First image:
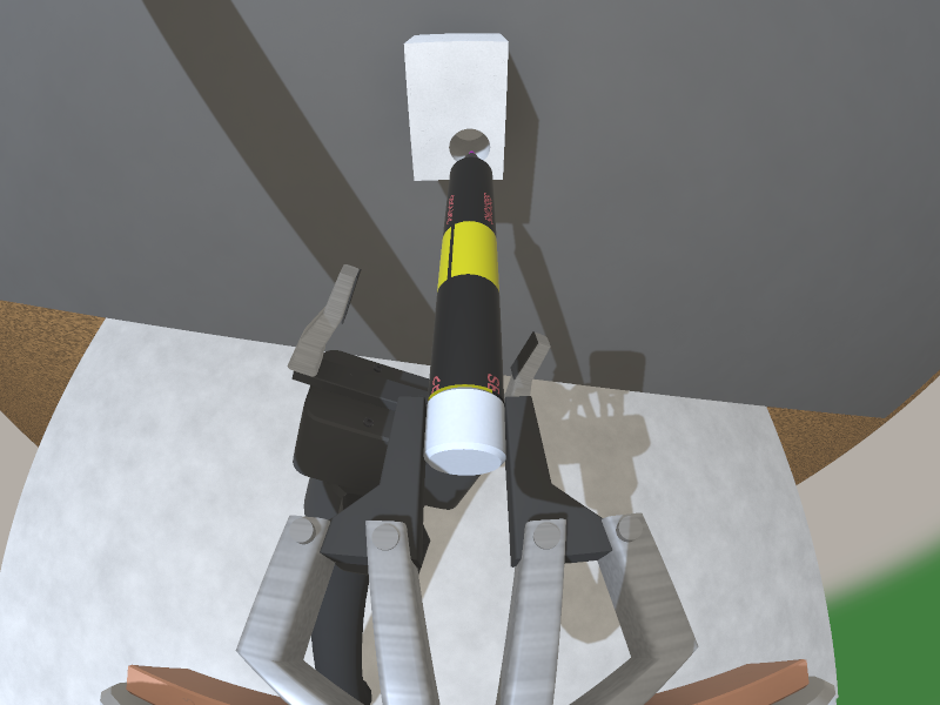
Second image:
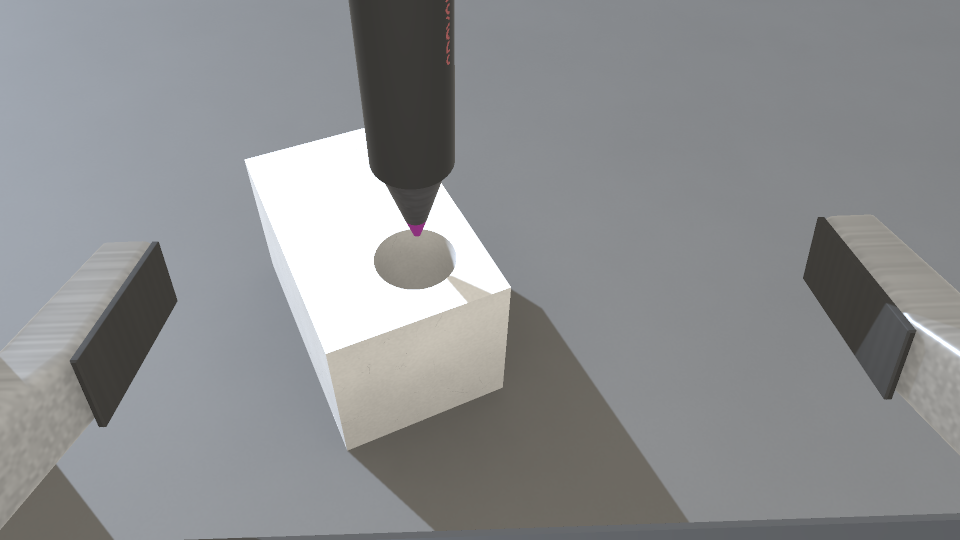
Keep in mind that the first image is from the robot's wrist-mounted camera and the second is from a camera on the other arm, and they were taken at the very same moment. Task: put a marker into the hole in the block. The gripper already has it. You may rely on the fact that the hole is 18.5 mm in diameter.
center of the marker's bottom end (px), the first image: [471, 152]
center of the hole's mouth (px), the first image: [469, 147]
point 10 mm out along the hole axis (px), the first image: [469, 155]
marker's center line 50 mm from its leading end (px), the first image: [470, 214]
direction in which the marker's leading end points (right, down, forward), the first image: [0.01, -0.80, 0.60]
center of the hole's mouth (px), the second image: [415, 258]
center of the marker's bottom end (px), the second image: [417, 233]
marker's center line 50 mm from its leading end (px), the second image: [404, 33]
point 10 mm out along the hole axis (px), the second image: [413, 226]
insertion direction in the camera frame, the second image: [-0.03, 0.68, 0.74]
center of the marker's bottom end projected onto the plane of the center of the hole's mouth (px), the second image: [418, 256]
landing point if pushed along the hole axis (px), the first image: [471, 146]
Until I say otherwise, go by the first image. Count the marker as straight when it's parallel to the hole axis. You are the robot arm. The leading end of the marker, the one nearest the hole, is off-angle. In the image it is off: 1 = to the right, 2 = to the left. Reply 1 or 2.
1
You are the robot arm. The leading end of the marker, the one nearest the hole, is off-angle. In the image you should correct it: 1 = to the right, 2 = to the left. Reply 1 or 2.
2
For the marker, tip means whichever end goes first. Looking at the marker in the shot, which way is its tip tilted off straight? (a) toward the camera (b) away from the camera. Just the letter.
a
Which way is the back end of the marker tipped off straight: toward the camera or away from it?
The back end is tipped away from the camera.
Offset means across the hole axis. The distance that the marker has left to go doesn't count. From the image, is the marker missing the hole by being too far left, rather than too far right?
No
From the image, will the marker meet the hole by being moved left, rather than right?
Yes
